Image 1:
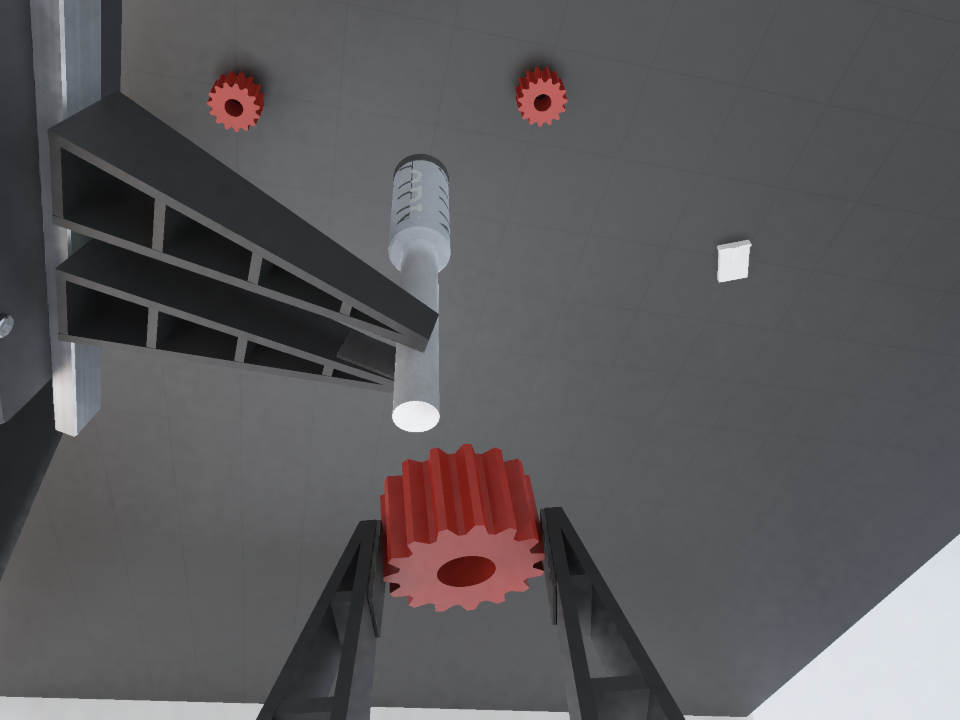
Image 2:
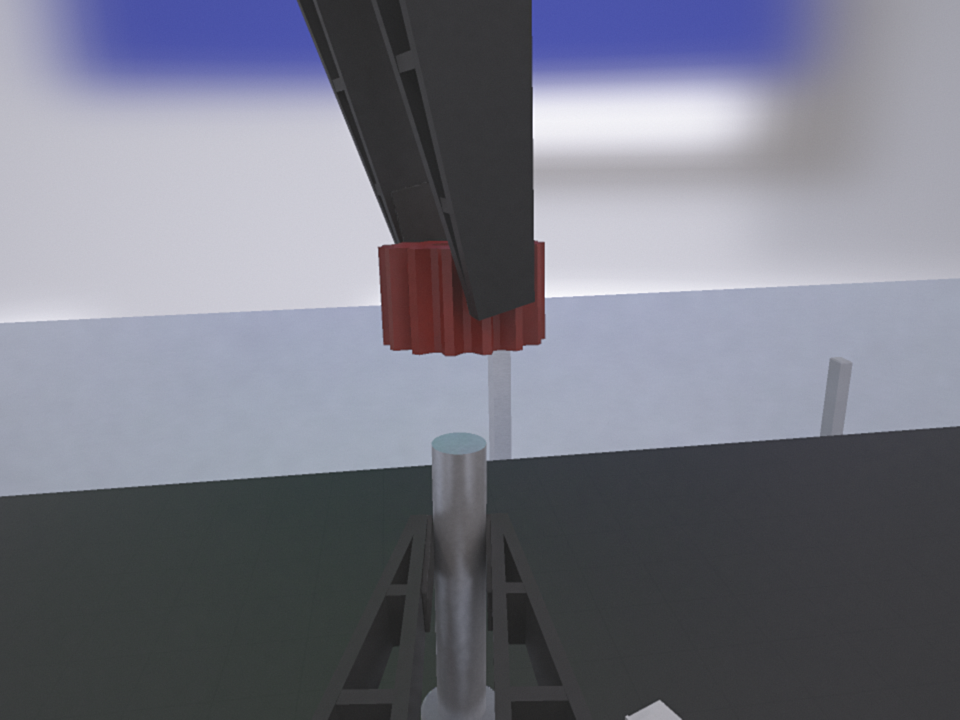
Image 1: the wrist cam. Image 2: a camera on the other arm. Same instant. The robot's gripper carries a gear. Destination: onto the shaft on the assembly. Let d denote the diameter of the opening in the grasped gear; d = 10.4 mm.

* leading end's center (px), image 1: [455, 492]
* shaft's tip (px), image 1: [416, 416]
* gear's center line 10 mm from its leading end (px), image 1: [461, 537]
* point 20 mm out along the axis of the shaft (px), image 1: [414, 499]
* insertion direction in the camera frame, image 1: [-0.05, -0.70, 0.71]
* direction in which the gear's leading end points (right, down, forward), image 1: [-0.14, -0.70, 0.71]
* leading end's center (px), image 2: [464, 339]
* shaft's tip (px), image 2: [458, 443]
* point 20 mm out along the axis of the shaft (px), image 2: [457, 331]
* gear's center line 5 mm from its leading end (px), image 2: [463, 311]
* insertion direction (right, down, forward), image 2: [0.00, 0.96, 0.29]
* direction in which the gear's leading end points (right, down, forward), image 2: [0.02, 0.98, 0.22]
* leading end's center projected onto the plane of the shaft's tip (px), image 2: [465, 424]
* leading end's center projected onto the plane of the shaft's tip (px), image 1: [454, 427]
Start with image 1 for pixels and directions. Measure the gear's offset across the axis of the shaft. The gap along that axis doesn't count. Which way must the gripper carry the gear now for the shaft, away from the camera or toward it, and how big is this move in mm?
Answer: Toward the camera, 3.3 mm.
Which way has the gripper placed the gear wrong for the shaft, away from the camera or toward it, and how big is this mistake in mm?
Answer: Away from the camera, 3.3 mm.
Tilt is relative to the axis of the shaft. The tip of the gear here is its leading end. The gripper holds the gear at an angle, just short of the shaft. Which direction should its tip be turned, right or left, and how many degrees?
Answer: Right, 4.9 degrees
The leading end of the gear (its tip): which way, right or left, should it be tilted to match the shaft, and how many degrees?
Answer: Right, 4.9°
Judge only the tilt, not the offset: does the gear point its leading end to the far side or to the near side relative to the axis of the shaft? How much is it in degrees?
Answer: 0.0°
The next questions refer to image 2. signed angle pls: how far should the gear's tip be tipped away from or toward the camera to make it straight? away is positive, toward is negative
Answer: +4.7°
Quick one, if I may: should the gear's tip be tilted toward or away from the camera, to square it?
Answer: Away
